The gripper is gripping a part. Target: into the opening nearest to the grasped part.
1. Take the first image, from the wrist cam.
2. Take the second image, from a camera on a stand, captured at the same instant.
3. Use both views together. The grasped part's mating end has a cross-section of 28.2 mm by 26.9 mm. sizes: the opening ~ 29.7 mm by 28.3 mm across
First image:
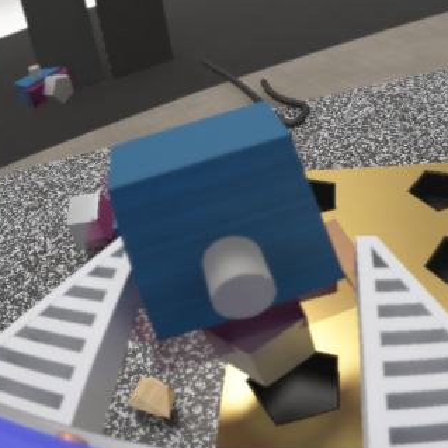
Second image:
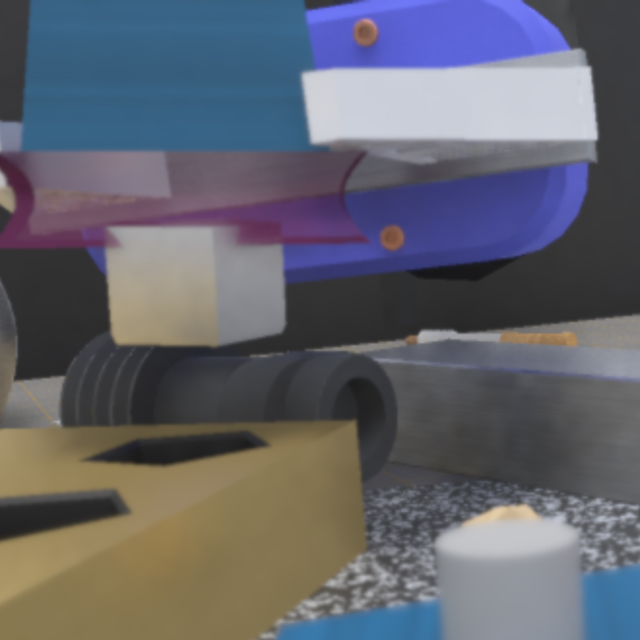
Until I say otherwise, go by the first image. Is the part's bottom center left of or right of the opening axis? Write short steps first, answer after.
Bottom at [267, 344], opening at [296, 381]
Gap along the axis ≈ 19.4 mm
Pushed straight in, it lands at [277, 374]
Its miss has a component of 16.1 px left
Scale that way ≈ 3.14 px/mm
Offset = 16.1 / 3.14 = 5.1 mm
=> left

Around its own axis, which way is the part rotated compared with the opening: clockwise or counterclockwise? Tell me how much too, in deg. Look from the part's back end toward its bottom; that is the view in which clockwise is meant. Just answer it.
22 degrees counterclockwise

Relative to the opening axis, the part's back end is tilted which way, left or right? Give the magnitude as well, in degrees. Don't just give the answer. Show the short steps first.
Bottom at [267, 344]
50 mm back along its center line: [217, 216]
If it were straight, that would be at [231, 218]
The difference has a component of 13.2 px left
At about 4.66 px/mm, that's 13.2 / 4.66 = 2.8 mm
Its back end leans asin(2.8 / 50) = 3° that way, so its bottom points right
=> 3 degrees left

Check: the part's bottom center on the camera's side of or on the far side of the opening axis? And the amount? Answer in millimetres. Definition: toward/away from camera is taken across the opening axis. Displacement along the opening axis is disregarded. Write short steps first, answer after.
The first image: bottom at [267, 344], opening at [296, 381]
The second image: bottom at [194, 334], opening at [180, 447]
Let g be the gap along the axis, d the offset away from the first image's camera, and s the offset to the right in the first image
s ≈ -5.1 mm
In the first image it looks 12.5 mm out along the axis: 0.46 g + 0.89 d + 0.03 s = 12.5
In the second image it looks 18.3 mm out along the axis: 0.99 g - 0.16 d + 0.03 s = 18.3
Solving: g = 19.3 mm, d = 4.2 mm
=> 4.2 mm to the far side

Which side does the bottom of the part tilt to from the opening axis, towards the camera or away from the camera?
towards

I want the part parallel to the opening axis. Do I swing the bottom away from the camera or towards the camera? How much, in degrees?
2 degrees away
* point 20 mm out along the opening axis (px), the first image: [288, 351]
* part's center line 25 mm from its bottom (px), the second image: [185, 180]
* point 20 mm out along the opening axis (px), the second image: [167, 331]
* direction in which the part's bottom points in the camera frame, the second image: [0.00, 0.97, 0.23]
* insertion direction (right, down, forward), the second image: [0.06, 0.98, 0.20]
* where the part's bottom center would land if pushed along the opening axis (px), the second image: [207, 450]

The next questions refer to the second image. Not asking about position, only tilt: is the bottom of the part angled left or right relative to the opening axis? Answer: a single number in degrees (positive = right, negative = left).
-3
